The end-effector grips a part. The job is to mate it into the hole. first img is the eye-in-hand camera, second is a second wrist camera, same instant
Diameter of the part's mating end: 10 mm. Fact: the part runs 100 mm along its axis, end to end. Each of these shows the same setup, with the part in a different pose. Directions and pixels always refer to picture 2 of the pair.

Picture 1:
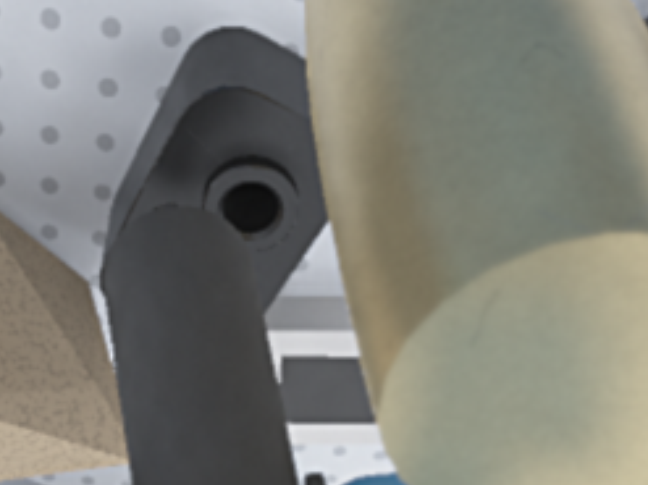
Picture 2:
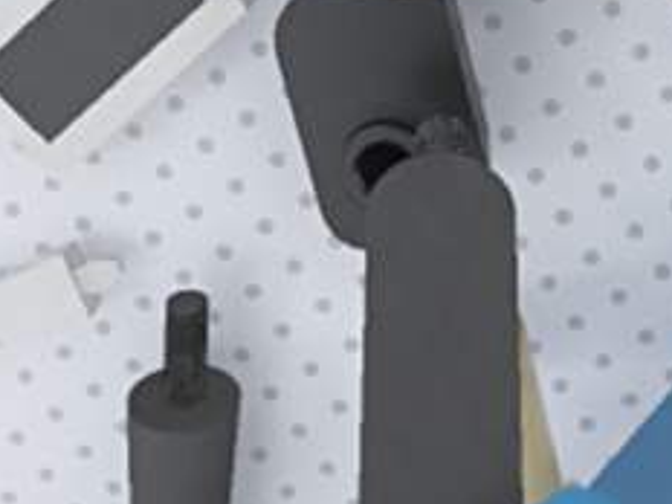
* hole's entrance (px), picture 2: [384, 170]
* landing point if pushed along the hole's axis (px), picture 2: [442, 123]
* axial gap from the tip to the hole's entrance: 6.3 mm

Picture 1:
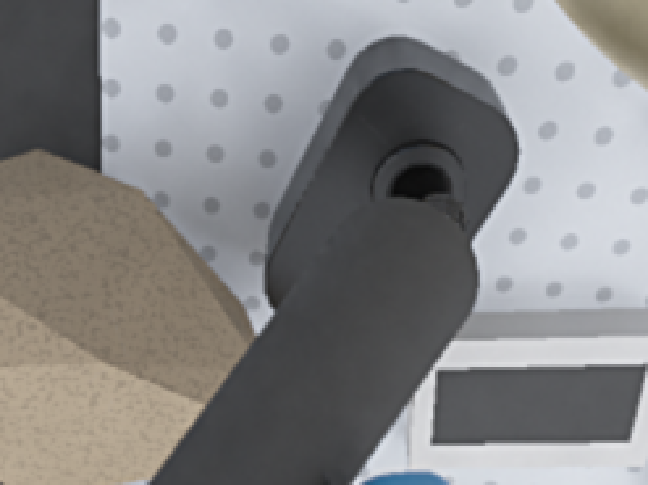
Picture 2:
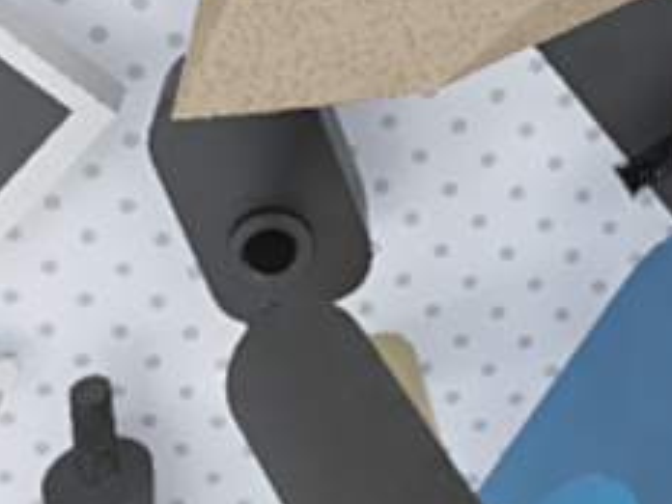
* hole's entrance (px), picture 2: [270, 254]
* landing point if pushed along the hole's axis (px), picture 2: [273, 268]
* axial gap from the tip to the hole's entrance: 19.8 mm

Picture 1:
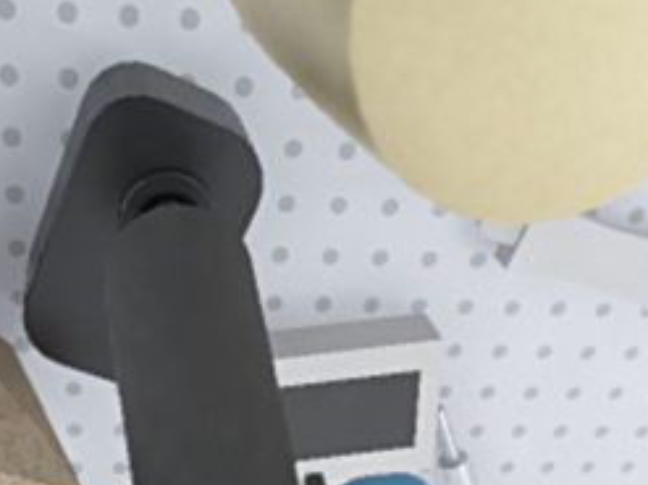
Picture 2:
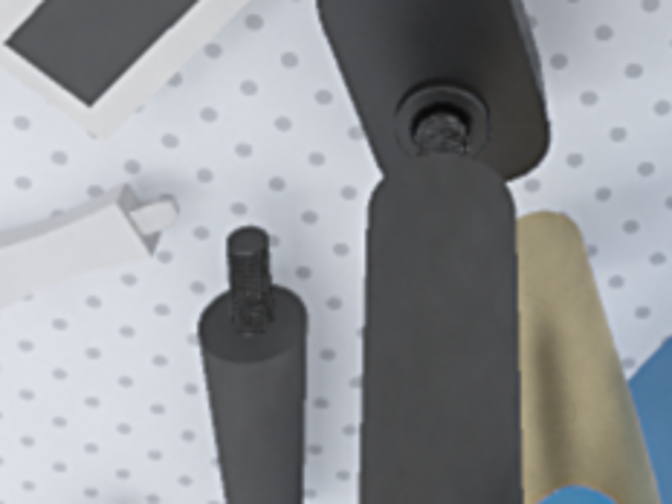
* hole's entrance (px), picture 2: [442, 129]
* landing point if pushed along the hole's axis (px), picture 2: [441, 128]
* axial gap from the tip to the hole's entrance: 2.1 mm
